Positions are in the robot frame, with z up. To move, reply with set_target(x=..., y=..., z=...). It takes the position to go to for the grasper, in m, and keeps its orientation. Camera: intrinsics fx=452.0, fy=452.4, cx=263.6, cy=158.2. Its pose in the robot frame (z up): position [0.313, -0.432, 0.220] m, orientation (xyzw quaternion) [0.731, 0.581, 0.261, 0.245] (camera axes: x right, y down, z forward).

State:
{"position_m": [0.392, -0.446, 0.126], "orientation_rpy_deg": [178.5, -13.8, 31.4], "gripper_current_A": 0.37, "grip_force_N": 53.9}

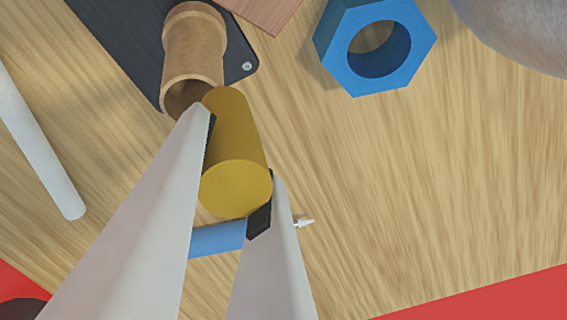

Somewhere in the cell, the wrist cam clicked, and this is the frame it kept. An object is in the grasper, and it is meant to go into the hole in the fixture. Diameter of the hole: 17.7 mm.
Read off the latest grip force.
53.9 N
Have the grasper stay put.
set_target(x=0.392, y=-0.446, z=0.126)
